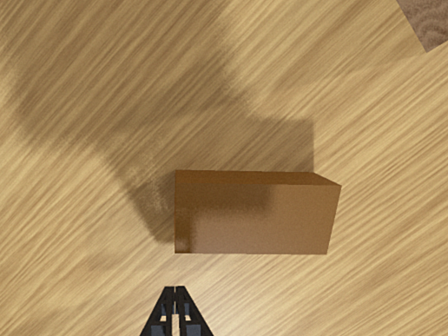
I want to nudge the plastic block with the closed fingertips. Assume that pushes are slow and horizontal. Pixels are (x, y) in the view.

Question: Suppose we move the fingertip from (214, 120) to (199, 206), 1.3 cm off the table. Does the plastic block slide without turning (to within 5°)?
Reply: No
